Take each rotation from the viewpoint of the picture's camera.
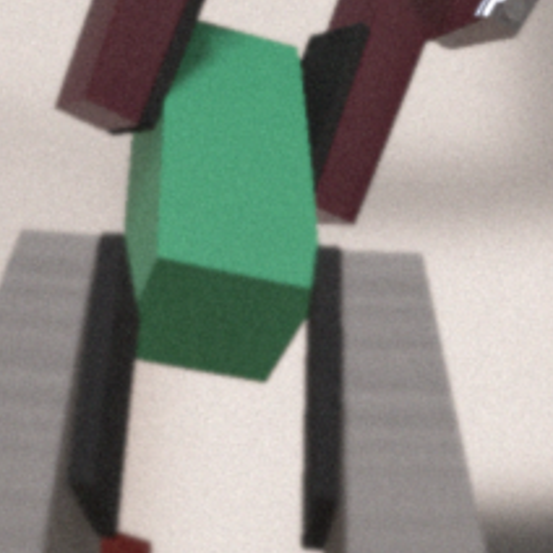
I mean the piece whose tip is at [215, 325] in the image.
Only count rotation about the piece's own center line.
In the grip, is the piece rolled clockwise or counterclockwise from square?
counterclockwise
